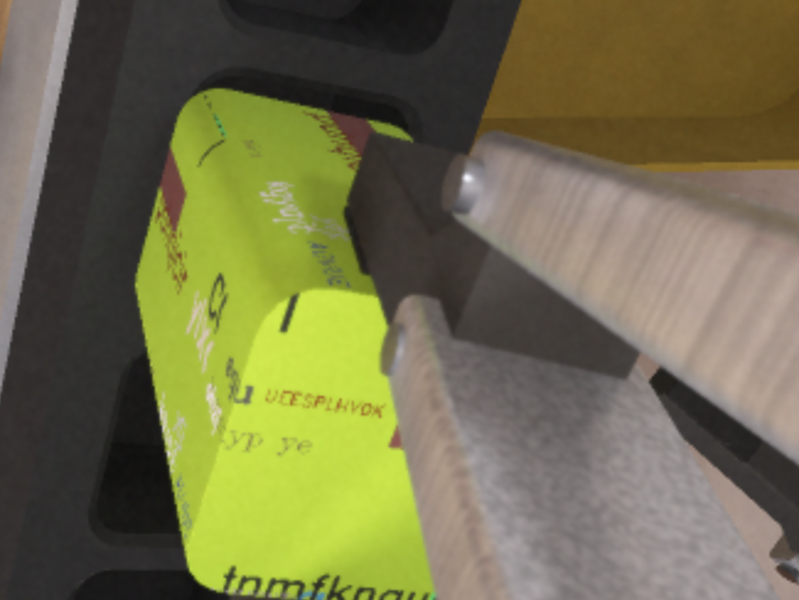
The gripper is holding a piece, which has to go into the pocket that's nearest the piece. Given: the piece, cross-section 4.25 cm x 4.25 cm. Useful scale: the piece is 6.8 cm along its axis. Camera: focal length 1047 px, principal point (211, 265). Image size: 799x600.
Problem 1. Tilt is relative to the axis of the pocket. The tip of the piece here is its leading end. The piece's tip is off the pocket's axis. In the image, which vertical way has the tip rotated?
Up
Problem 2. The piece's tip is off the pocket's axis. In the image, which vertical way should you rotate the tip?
Down
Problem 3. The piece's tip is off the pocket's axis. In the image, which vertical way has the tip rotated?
Up
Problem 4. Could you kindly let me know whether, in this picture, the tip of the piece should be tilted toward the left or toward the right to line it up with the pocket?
The tip should be tilted toward the left.
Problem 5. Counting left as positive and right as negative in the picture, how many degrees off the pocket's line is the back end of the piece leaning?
8.6°
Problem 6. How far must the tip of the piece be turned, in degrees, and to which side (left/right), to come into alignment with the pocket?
8.6 degrees, left
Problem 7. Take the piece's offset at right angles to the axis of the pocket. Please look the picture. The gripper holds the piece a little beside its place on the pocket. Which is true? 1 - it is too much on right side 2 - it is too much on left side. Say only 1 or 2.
2
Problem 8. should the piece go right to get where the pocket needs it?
yes
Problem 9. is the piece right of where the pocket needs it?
no
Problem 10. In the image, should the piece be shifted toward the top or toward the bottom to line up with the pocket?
Toward the bottom
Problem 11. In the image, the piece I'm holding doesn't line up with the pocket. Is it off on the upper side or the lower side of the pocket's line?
upper
